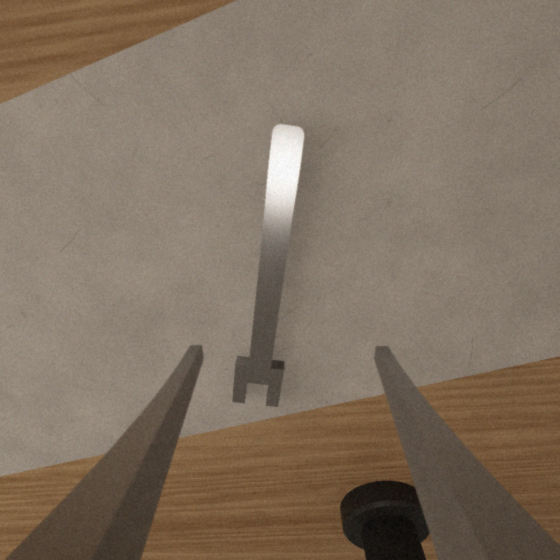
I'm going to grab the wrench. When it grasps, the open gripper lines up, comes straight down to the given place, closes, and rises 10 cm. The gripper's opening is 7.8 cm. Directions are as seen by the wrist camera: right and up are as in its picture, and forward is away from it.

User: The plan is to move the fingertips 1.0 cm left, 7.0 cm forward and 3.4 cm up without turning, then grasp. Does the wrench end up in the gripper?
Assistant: Yes

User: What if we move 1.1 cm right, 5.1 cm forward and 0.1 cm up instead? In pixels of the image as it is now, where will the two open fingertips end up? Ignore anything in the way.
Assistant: [241, 330] and [367, 331]

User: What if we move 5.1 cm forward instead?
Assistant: [223, 332] and [349, 332]

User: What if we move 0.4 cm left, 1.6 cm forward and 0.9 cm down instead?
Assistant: [202, 360] and [356, 361]

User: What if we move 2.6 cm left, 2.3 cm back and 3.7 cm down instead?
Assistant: [121, 461] and [325, 464]

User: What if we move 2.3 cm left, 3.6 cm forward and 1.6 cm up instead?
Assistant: [178, 309] and [314, 309]

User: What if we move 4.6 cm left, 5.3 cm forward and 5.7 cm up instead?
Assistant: [151, 241] and [275, 240]

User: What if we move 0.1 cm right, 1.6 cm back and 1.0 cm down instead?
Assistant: [194, 384] and [388, 386]

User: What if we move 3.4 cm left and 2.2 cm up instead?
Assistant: [128, 302] and [299, 302]
